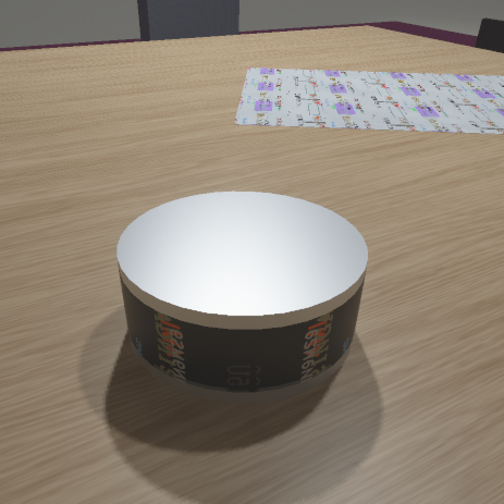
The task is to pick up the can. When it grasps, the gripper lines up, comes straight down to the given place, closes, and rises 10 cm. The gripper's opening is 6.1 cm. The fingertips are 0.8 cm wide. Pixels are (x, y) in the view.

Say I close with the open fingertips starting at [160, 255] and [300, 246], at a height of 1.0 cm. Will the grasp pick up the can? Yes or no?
No
